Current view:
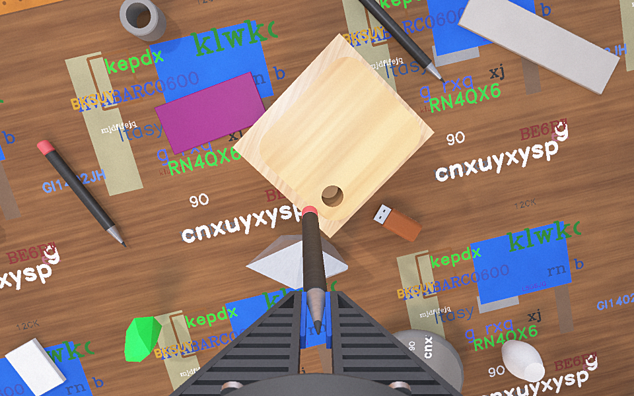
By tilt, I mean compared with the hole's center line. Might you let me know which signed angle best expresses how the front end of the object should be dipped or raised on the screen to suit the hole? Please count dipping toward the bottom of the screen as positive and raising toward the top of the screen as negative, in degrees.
+9°
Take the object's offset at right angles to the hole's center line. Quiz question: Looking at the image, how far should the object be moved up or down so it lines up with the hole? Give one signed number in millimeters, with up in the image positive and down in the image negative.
+8.5 mm
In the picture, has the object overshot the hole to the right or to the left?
It has overshot to the left.
